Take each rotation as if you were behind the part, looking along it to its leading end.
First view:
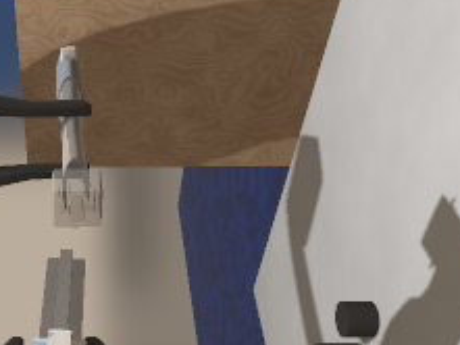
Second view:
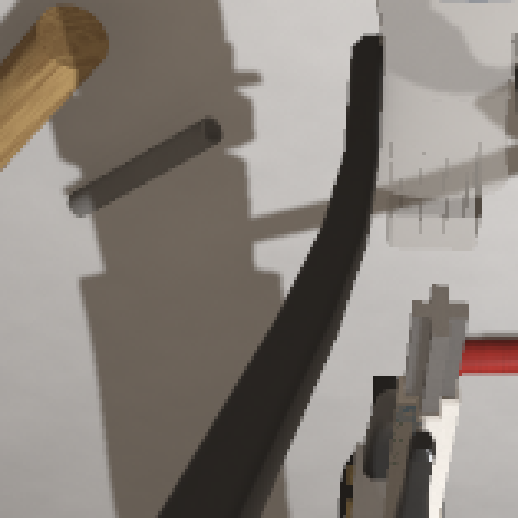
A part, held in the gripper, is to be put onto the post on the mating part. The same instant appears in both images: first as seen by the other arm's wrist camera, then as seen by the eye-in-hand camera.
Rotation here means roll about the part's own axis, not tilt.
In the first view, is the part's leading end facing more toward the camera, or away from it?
toward
